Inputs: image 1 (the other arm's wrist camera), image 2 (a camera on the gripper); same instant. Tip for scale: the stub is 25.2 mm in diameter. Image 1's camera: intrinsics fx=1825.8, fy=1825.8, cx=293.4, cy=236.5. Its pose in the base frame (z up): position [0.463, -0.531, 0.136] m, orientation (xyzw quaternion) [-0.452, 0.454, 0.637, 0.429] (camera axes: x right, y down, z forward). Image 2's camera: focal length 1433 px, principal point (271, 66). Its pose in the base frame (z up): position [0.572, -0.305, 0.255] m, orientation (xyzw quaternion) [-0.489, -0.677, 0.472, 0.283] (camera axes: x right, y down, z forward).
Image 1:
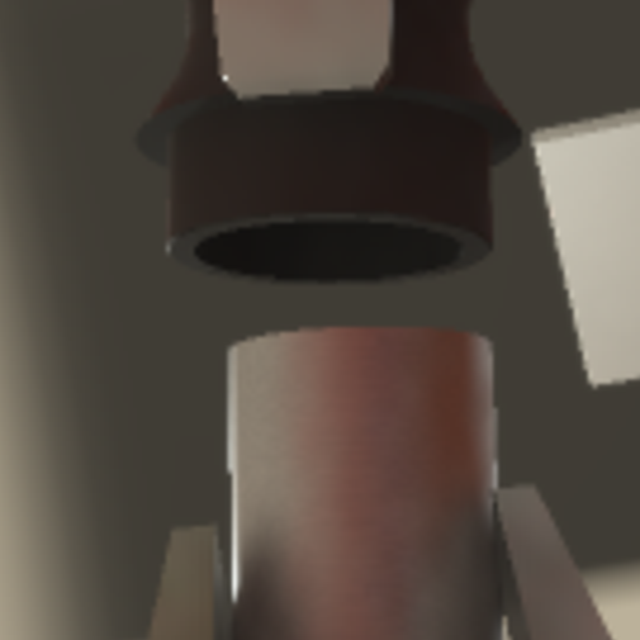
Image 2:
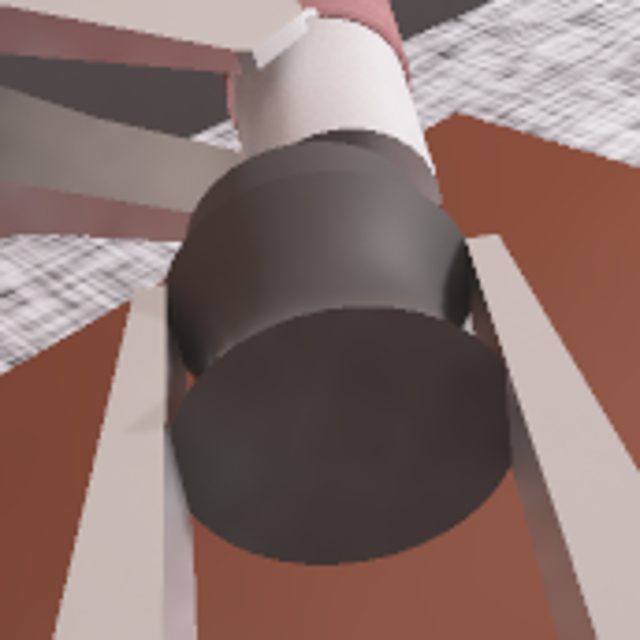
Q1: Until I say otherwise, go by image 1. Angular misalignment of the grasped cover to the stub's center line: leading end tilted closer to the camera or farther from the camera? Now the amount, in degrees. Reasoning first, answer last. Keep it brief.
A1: Leading end at (329, 252)
10 mm back along its center line: (328, 151)
If it were straight, that would be at (326, 151)
The difference has a component of 0.3 px farther from the camera
At about 2.76 px/mm, that's 0.3 / 2.76 = 0.1 mm
Its back end leans asin(0.1 / 10) = 1° that way, so its leading end points closer to the camera
Answer: closer, 1°
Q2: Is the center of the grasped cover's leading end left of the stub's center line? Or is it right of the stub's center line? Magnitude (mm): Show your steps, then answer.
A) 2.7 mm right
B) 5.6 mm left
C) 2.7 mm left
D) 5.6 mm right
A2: Leading end at (329, 252), stub at (360, 348)
Gap along the axis ≈ 8.5 mm
Pushed straight on, it lands at (331, 341)
Its miss has a component of 28.6 px left
Scale that way ≈ 10.5 px/mm
Offset = 28.6 / 10.5 = 2.7 mm
Answer: C
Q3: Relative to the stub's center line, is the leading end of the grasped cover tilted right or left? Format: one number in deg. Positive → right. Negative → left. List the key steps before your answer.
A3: Leading end at (329, 252)
10 mm back along its center line: (328, 151)
If it were straight, that would be at (326, 151)
The difference has a component of 2.0 px right
At about 10.4 px/mm, that's 2.0 / 10.4 = 0.2 mm
Its back end leans asin(0.2 / 10) = 1° that way, so its leading end points left
Answer: -1
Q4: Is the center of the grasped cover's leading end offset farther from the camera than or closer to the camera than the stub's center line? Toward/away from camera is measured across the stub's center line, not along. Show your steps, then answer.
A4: Image 1: leading end at (329, 252), stub at (360, 348)
Image 2: leading end at (308, 243), stub at (344, 210)
Let g be the gap along the axis, d the offset away from image 1's camera, and s the offset to the right in image 1
s ≈ -2.7 mm
In image 1 it looks 9.2 mm out along the axis: 0.99 g - 0.16 d = 9.2
In image 2 it looks -5.2 mm across the axis (right is positive): 1.0 d + 0.06 s = -5.2
Solving: g = 8.5 mm, d = -5.0 mm
Answer: closer
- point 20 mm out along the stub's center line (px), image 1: (354, 149)
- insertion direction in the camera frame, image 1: [0.02, 0.98, -0.22]
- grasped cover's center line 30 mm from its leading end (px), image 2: (342, 418)
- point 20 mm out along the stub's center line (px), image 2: (365, 310)
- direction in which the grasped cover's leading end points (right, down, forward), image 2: [-0.10, -0.52, 0.85]
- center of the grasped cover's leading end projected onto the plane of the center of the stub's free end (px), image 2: (301, 203)
